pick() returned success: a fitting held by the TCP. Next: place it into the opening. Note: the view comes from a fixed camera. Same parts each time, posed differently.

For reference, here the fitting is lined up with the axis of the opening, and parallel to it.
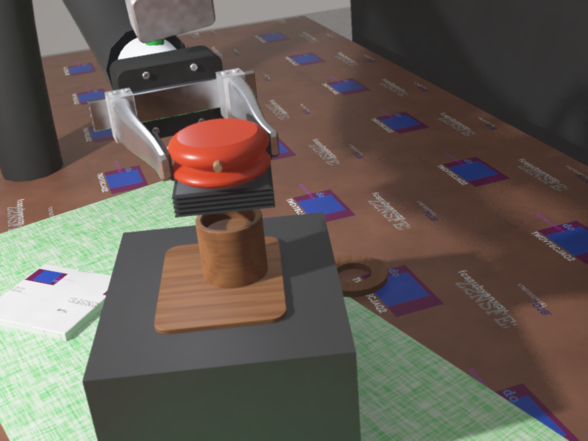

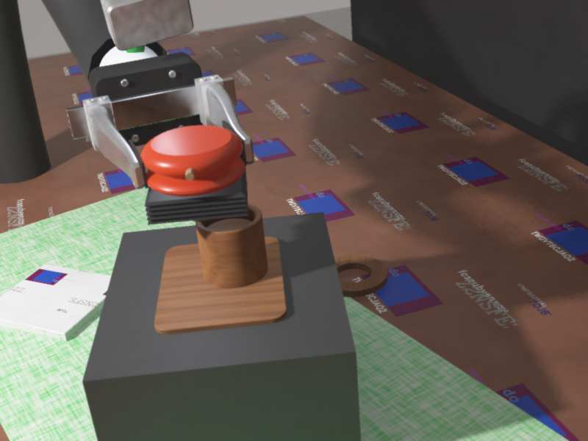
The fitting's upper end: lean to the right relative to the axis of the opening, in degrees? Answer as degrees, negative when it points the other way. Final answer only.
+1

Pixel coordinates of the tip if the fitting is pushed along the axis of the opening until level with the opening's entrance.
[202, 220]

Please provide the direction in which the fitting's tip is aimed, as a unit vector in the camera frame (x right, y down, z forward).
[0.07, 0.89, 0.46]
